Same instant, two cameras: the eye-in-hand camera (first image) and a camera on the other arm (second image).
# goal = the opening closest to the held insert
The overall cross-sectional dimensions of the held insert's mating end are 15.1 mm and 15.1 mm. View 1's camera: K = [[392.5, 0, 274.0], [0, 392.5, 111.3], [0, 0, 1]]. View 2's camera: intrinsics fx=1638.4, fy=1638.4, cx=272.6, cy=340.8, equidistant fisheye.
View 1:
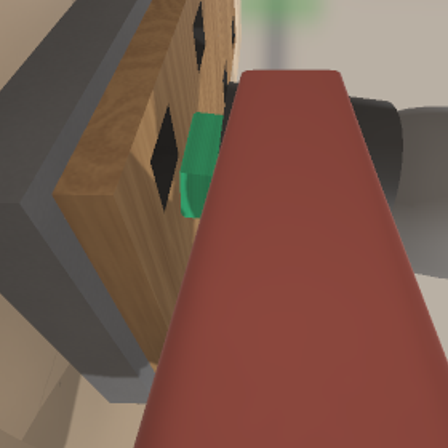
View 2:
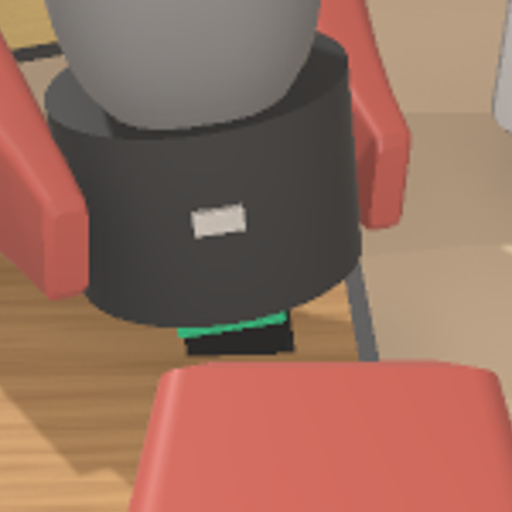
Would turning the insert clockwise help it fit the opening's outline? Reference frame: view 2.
Yes.
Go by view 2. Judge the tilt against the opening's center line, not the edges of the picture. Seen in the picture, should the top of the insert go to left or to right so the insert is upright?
right
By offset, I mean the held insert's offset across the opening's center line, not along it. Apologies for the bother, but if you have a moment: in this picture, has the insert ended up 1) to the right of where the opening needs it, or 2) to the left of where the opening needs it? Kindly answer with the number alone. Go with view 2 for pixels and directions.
2
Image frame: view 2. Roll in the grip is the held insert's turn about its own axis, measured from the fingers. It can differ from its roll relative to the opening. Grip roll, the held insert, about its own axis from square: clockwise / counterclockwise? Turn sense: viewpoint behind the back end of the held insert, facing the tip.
Clockwise
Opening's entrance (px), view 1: (166, 157)
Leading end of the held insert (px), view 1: (187, 164)
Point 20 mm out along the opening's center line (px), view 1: (267, 159)
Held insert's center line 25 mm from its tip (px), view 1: (309, 176)
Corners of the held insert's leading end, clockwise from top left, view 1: (193, 114), (193, 158), (181, 214), (179, 172)
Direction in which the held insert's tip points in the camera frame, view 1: [-0.99, -0.12, -0.09]
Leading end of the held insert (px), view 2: (226, 298)
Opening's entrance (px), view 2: (237, 319)
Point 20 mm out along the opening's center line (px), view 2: (239, 207)
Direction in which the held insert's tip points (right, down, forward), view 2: [0.09, 0.75, 0.65]
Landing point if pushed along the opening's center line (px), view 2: (226, 319)
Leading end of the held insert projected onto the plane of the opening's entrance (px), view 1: (167, 163)
